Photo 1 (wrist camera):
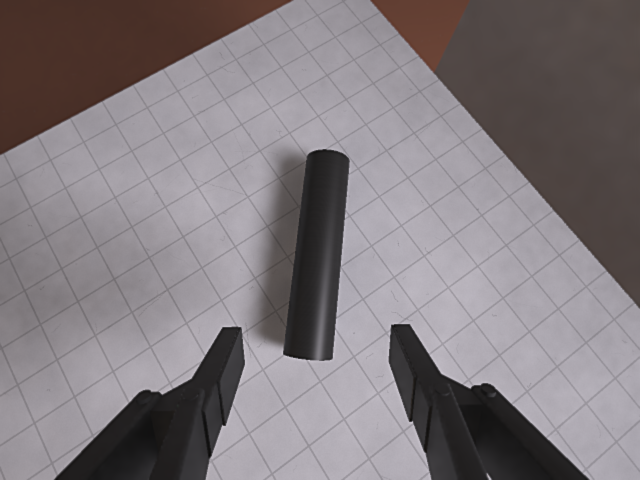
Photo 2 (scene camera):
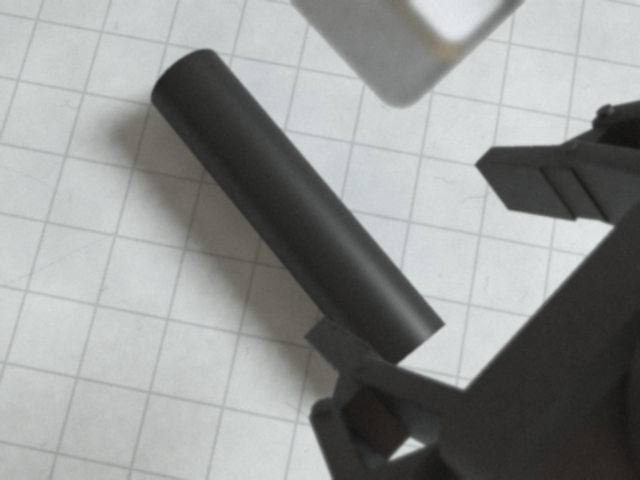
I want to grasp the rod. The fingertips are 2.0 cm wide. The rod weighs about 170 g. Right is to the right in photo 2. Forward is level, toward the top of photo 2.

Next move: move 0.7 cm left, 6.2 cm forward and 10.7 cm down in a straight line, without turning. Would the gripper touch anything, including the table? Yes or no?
Yes
